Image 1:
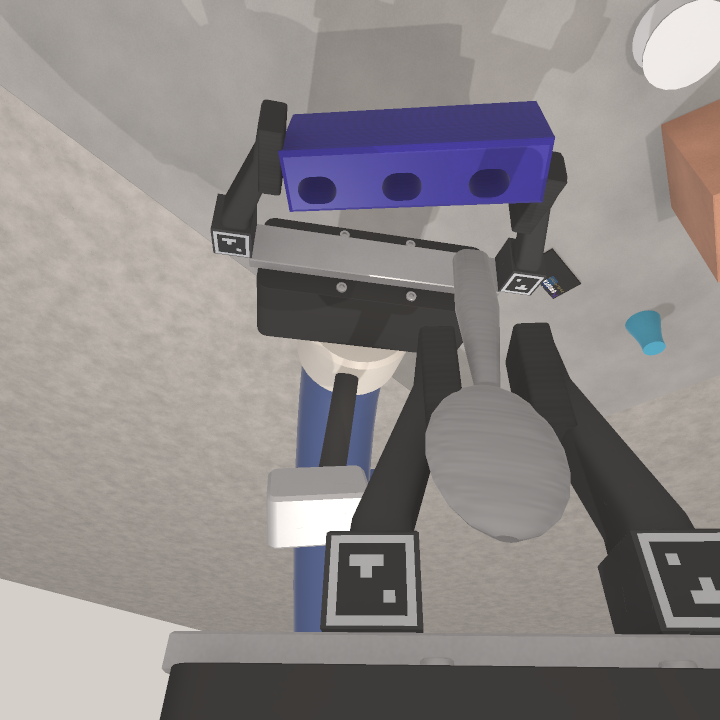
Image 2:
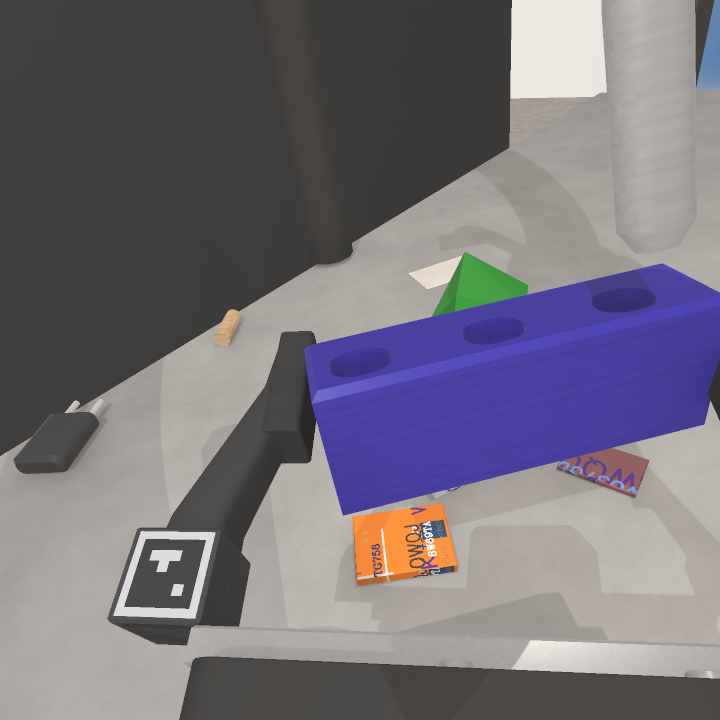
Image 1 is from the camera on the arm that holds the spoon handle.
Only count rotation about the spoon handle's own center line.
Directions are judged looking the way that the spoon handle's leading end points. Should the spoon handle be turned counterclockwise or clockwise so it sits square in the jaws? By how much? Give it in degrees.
7.1° counterclockwise

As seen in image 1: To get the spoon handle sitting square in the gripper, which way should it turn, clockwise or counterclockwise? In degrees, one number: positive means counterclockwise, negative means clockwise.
7.1

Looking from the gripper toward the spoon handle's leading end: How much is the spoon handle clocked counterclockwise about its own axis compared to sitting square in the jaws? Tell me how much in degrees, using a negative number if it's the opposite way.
-7.1
